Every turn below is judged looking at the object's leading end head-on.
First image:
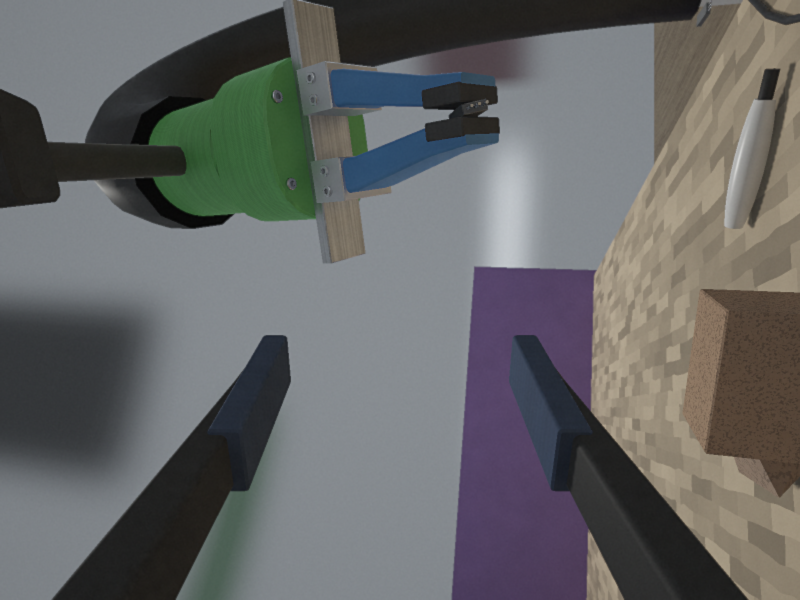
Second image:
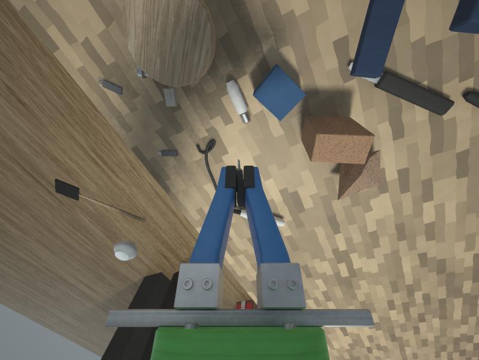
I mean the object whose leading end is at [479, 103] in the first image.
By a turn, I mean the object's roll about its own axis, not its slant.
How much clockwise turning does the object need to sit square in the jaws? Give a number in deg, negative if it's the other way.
+6
